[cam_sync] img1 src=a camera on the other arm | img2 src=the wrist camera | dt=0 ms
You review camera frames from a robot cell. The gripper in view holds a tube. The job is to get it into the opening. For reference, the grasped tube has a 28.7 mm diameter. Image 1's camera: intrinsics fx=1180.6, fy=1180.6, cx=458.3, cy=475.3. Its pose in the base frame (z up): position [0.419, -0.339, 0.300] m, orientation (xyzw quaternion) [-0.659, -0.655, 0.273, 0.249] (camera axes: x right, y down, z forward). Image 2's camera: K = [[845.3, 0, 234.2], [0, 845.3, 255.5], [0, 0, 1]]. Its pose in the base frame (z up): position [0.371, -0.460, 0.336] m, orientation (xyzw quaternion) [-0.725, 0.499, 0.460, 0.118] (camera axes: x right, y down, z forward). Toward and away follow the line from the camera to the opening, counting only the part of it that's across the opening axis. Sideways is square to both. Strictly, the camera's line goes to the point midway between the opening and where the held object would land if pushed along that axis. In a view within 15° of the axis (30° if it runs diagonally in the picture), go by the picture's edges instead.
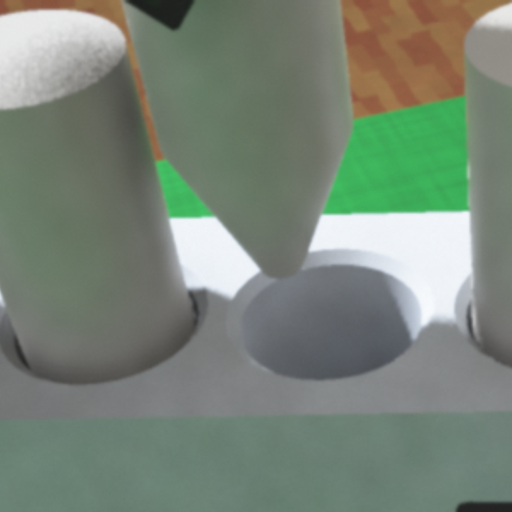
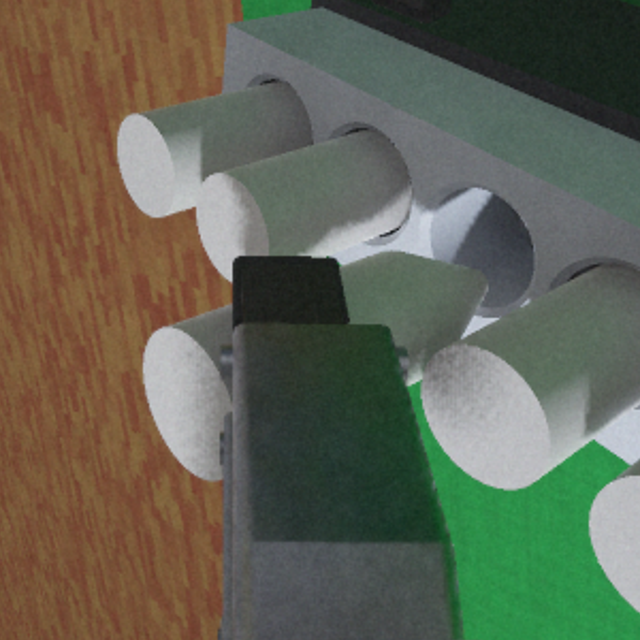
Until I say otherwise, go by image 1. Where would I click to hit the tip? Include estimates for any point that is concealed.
(281, 264)
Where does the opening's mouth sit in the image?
(330, 310)
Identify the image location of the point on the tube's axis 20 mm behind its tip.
(262, 161)
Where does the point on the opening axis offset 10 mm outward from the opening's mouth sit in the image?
(323, 261)
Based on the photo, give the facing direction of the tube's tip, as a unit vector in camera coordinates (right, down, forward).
[0.03, 0.65, 0.76]
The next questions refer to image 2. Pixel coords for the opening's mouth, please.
(474, 250)
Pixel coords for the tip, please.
(475, 283)
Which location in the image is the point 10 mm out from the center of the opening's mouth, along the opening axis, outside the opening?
(447, 262)
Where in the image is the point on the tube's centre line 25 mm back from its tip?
(405, 312)
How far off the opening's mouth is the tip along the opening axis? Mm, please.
8 mm
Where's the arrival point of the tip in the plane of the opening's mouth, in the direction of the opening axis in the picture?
(495, 273)
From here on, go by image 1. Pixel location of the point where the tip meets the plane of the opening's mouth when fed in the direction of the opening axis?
(288, 302)
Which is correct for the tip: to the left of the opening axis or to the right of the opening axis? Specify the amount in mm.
Left, 7 mm
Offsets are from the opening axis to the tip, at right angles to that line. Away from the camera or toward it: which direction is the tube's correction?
Toward the camera.
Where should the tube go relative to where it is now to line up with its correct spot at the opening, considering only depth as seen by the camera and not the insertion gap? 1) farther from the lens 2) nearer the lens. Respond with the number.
2
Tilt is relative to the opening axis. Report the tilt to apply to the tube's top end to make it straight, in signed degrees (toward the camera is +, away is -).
-3°
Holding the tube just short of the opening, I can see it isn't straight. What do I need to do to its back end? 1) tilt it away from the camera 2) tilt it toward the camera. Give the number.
1
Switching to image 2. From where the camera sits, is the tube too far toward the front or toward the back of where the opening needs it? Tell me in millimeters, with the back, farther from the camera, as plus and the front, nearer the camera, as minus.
-3 mm
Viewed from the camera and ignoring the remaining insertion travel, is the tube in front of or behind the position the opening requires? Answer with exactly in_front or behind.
in_front
